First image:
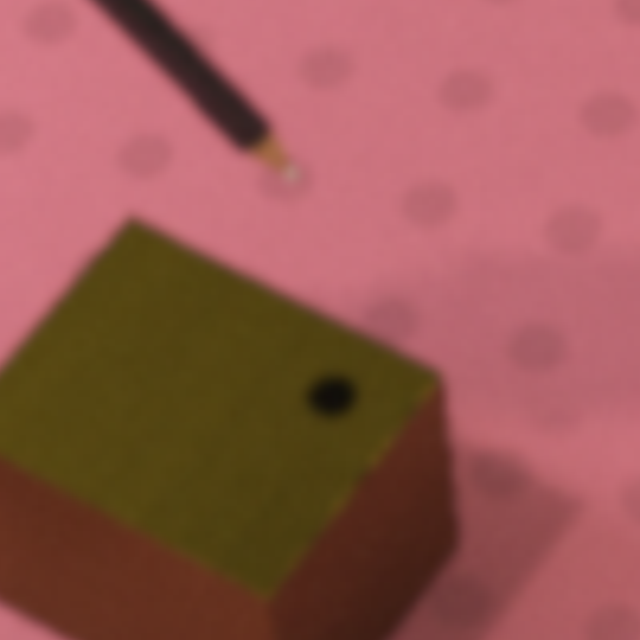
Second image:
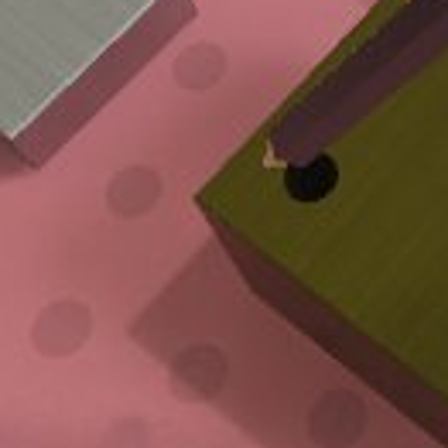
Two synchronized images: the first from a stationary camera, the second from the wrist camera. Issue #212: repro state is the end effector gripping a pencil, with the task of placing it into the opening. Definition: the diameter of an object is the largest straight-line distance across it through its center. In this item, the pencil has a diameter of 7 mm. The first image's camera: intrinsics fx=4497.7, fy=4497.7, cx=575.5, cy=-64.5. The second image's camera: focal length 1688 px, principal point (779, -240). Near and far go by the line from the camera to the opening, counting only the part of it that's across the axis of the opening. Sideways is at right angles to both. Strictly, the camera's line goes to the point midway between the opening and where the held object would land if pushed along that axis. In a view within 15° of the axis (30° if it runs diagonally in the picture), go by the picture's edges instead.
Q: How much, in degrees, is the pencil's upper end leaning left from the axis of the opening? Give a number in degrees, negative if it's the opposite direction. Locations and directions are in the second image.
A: -22
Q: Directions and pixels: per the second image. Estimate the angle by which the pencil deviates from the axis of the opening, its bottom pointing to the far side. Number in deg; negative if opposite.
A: 18
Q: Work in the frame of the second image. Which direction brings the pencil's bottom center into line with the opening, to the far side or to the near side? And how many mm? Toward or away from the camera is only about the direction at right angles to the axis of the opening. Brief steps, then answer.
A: The second image: bottom at (267, 163), opening at (310, 176)
The first image: bottom at (295, 177), opening at (332, 396)
Let g be the gap along the axis, d the offset away from the second image's camera, and s the offset to the right in the second image
s ≈ -4.1 mm
In the second image it looks 3.8 mm out along the axis: 0.38 g + 0.92 d + 0.02 s = 3.8
In the first image it looks 30.6 mm out along the axis: 0.58 g - 0.73 d - 0.36 s = 30.6
Solving: g = 36.5 mm, d = -10.9 mm
Answer: far side, 10.9 mm
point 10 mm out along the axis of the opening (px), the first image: (326, 355)
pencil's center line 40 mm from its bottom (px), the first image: (135, 12)
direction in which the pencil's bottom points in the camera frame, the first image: [0.50, 0.59, 0.64]
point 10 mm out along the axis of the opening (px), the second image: (299, 151)
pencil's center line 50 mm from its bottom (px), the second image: (417, 33)
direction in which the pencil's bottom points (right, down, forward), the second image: [-0.53, 0.44, 0.73]
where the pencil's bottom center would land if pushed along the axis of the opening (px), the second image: (314, 255)
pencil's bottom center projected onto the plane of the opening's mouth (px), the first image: (316, 332)
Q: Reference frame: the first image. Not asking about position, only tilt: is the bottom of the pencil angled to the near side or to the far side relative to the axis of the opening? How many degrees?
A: near side, 6°
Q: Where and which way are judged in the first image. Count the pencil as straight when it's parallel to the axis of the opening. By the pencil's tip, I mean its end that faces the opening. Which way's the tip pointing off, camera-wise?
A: Toward the camera.
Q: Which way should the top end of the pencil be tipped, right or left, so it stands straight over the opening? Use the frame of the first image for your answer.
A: It should be tipped right.
